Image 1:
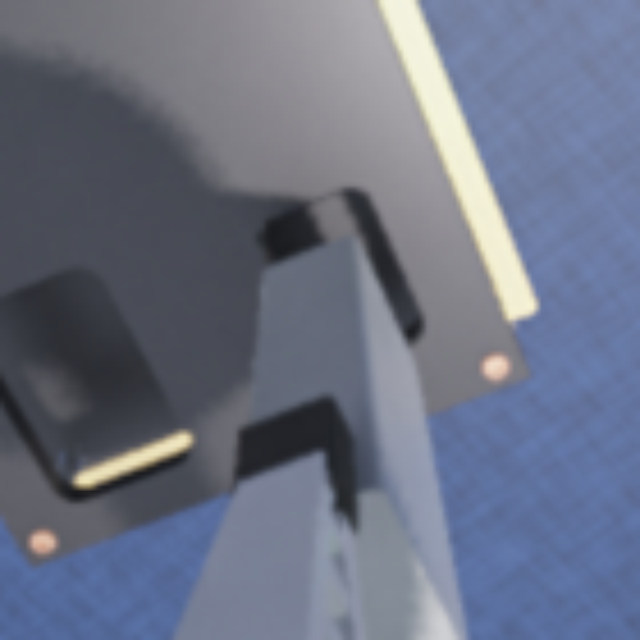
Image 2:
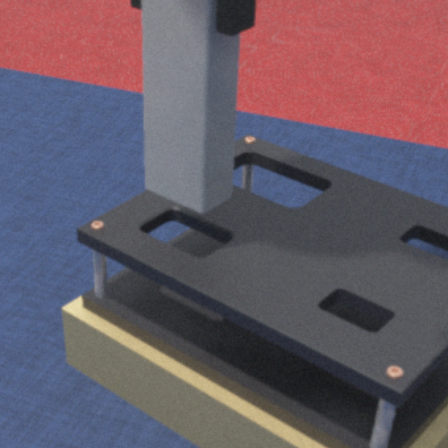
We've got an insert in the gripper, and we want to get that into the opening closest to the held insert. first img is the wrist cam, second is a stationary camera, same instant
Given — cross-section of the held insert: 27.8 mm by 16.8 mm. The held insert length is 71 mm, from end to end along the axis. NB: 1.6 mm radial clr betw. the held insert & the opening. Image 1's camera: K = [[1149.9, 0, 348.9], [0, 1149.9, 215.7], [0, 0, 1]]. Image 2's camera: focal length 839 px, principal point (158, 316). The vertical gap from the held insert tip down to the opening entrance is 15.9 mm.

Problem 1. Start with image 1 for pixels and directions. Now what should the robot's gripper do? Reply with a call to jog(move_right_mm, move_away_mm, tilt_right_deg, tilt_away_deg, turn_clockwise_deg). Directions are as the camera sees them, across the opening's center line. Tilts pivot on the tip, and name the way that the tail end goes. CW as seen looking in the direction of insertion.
jog(0.8, -0.3, 0, 0, 0)
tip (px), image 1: (340, 324)
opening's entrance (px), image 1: (342, 283)
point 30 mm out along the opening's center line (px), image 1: (348, 362)
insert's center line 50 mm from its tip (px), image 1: (351, 500)
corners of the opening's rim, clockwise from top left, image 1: (254, 229), (361, 185), (427, 335), (325, 375)
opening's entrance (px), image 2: (185, 230)
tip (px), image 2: (188, 191)
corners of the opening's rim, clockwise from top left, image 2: (135, 227), (171, 205), (236, 235), (201, 258)
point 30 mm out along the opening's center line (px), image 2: (187, 155)
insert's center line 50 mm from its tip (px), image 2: (190, 51)
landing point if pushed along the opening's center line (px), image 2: (187, 230)
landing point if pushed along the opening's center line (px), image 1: (338, 285)
